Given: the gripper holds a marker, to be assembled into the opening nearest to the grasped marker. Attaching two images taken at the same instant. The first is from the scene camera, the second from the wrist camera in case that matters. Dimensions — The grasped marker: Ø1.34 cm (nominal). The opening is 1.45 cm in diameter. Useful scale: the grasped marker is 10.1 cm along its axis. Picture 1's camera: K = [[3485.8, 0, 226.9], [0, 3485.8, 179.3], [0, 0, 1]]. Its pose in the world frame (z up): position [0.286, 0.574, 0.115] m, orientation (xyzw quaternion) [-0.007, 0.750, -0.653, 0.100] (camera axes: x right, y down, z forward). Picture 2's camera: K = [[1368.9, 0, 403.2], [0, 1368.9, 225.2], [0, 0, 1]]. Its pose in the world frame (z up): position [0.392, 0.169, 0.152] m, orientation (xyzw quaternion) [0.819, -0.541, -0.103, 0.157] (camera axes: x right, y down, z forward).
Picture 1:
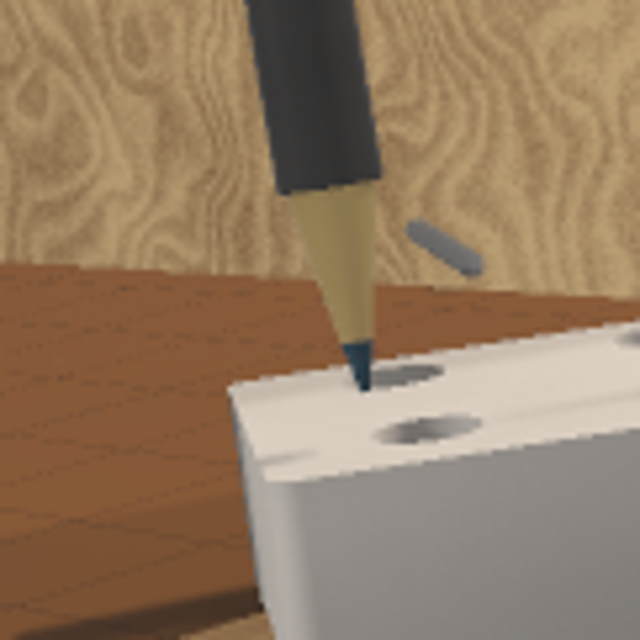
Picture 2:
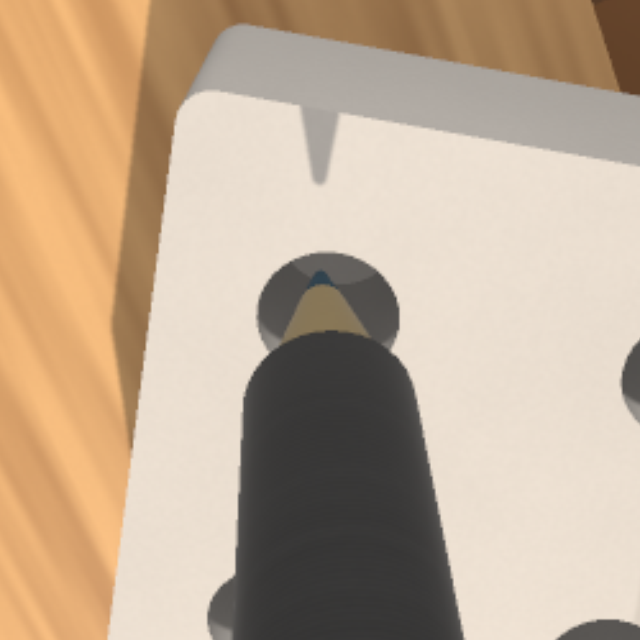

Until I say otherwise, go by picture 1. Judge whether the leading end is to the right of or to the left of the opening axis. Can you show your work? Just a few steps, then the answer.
Leading end at [365, 391], opening at [427, 429]
Gap along the axis ≈ 6.3 mm
Pushed straight in, it lands at [372, 441]
Its miss has a component of 56.1 px left
Scale that way ≈ 8.09 px/mm
Offset = 56.1 / 8.09 = 6.9 mm
Answer: left
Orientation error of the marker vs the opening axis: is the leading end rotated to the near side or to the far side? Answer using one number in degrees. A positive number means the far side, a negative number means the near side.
-5
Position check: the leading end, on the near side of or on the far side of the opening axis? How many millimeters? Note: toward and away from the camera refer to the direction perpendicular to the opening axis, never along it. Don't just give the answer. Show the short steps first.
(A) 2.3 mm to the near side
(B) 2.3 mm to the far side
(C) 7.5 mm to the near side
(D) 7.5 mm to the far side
Picture 1: leading end at [365, 391], opening at [427, 429]
Picture 2: leading end at [320, 276], opening at [328, 318]
Let g be the gap along the axis, d the offset away from picture 1's camera, and s the offset to the right in picture 1
s ≈ -6.9 mm
In picture 1 it looks 5.6 mm out along the axis: 0.98 g + 0.2 d = 5.6
In picture 2 it looks -1.2 mm across the axis (right is positive): 0.99 d - 0.15 s = -1.2
Solving: g = 6.2 mm, d = -2.3 mm
Answer: A
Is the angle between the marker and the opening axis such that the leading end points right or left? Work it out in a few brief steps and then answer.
Leading end at [365, 391]
30 mm back along its center line: [324, 151]
If it were straight, that would be at [332, 152]
The difference has a component of 7.4 px left
At about 8.17 px/mm, that's 7.4 / 8.17 = 0.9 mm
Its tail end leans asin(0.9 / 30) = 2° that way, so its leading end points right
Answer: right
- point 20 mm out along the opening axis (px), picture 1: [405, 271]
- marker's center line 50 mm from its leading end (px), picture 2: [344, 603]
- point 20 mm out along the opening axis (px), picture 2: [316, 417]
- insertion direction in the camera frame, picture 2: [0.00, -0.37, 0.93]
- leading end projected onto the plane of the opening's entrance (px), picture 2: [323, 251]
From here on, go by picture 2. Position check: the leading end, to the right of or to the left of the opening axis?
left
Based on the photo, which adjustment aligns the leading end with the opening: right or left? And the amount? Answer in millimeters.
right, 1.3 mm
